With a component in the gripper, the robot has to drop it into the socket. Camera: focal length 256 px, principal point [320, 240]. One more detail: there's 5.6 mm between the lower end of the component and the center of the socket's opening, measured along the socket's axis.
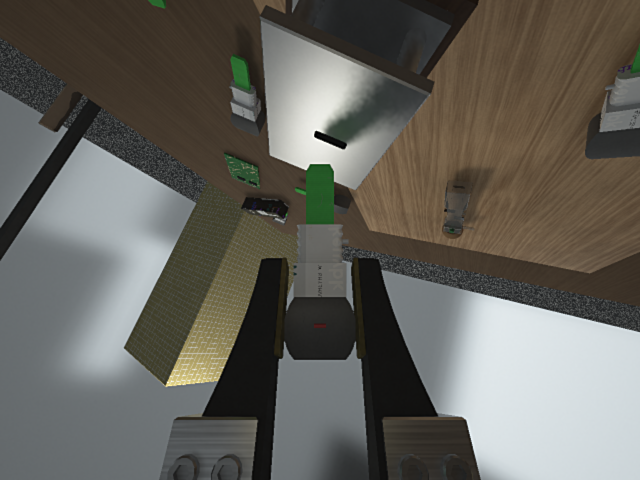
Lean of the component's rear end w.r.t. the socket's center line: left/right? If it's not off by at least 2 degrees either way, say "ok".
Right

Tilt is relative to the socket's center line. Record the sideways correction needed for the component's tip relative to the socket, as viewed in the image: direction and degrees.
Right, 20.8°

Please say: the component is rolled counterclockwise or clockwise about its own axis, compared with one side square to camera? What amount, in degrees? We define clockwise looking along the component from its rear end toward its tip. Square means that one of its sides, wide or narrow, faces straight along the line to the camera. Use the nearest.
0.0 degrees

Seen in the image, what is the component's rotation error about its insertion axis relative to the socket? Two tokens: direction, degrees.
anticlockwise 7.8

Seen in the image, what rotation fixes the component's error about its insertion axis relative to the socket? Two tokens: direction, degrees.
clockwise 7.8

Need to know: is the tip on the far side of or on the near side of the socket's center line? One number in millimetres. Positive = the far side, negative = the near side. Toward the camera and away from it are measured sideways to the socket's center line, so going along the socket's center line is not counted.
5.8

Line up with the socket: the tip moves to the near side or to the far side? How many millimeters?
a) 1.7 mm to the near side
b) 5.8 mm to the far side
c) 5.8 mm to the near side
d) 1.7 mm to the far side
c

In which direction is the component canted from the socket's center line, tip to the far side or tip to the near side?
Near side

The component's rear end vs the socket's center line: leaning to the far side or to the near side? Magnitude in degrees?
6.8 degrees to the far side
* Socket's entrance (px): [330, 140]
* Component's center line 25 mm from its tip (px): [320, 244]
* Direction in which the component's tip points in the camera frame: [0.00, -1.00, 0.07]
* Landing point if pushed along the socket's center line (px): [325, 150]
